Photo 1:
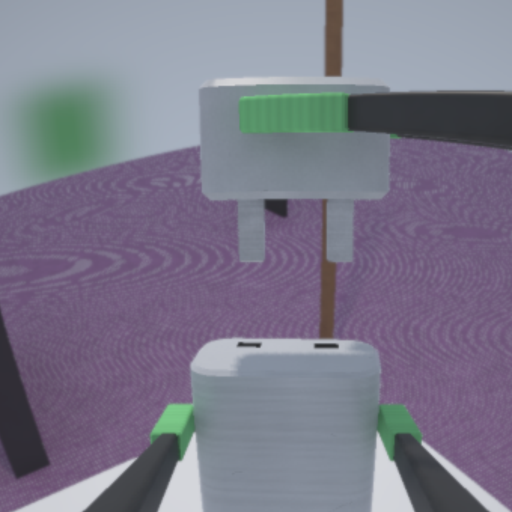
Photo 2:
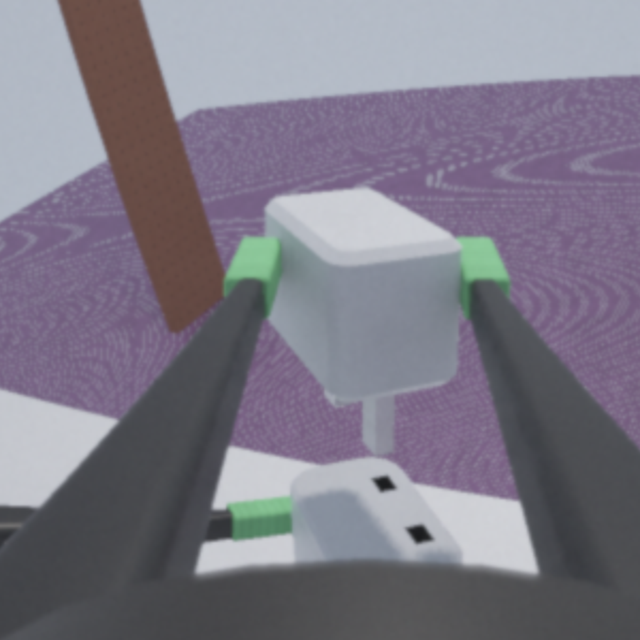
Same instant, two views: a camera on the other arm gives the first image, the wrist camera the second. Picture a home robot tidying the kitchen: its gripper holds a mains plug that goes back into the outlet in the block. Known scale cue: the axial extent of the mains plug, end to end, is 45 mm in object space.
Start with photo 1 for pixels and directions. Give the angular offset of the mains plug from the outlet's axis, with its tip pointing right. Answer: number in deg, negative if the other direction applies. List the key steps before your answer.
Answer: Tip at (295, 260)
30 mm back along its center line: (295, 142)
If it were straight, that would be at (295, 142)
The difference has a component of 0.0 px right
At about 4.13 px/mm, that's 0.0 / 4.13 = 0.0 mm
Its back end leans asin(0.0 / 30) = 0° that way
Answer: 0
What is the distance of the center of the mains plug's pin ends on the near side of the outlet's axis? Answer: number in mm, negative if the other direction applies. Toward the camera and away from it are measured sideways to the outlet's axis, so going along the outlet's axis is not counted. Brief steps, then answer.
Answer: Photo 1: tip at (295, 260), outlet at (287, 345)
Photo 2: tip at (356, 423), outlet at (401, 507)
Let g be the gap along the axis, d the offset away from photo 1's camera, and s the offset to the right in photo 1
s ≈ 2.4 mm
In photo 1 it looks 21.6 mm out along the axis: 0.95 g + 0.31 d = 21.6
In photo 2 it looks -9.7 mm across the axis (right is positive): 0.89 d + 0.45 s = -9.7
Solving: g = 26.7 mm, d = -12.1 mm
Answer: 12.1
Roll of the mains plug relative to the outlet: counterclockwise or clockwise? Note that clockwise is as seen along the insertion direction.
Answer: Counterclockwise
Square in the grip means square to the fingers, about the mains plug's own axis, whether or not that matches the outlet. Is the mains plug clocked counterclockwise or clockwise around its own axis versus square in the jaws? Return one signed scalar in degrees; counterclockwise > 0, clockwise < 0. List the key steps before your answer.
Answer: Across its tip, its midline runs from (240, 261) to (351, 260)
Square in the fingers, that would run from (246, 257) to (349, 264)
So it's rolled about 23° counterclockwise
Answer: 23
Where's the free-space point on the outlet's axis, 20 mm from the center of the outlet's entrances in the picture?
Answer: (286, 276)
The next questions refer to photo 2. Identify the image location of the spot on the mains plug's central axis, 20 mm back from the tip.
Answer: (356, 336)
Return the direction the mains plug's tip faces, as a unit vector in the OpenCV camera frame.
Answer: [-0.01, 0.95, 0.31]
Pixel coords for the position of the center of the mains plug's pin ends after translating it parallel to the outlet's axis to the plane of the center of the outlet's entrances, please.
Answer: (357, 525)
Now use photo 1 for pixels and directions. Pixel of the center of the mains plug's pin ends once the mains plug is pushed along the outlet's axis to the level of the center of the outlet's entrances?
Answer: (296, 359)
